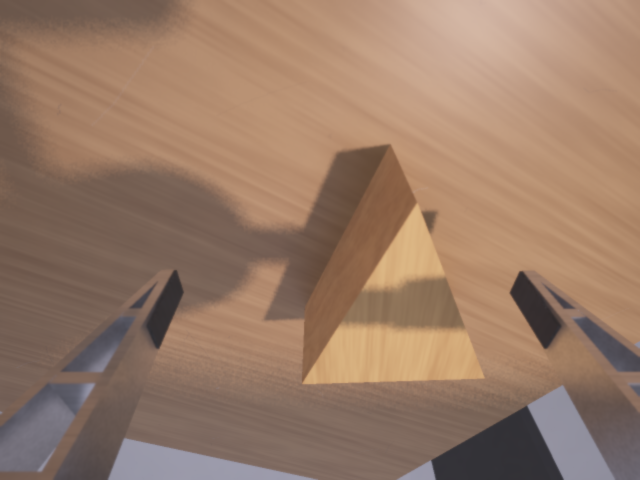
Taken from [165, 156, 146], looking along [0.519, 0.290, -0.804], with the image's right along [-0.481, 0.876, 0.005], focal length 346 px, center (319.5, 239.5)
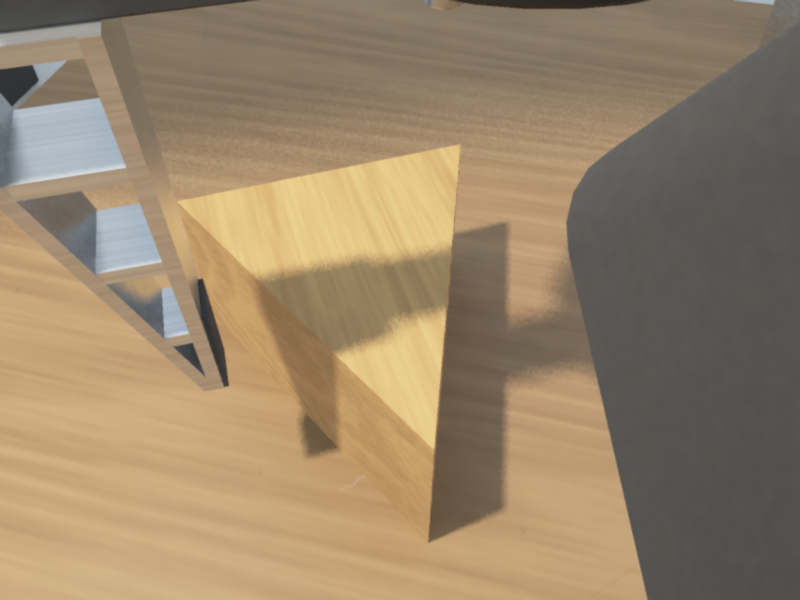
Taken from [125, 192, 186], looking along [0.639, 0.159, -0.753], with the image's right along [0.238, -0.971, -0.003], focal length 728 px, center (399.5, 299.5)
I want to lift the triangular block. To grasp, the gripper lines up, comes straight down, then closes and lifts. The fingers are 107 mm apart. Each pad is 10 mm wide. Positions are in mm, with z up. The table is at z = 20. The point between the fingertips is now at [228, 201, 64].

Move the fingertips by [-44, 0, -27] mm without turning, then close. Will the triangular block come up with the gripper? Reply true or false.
false

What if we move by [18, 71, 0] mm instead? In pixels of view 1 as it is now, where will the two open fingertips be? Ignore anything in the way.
[342, 371] and [604, 370]

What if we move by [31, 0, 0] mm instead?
[157, 335] and [449, 335]
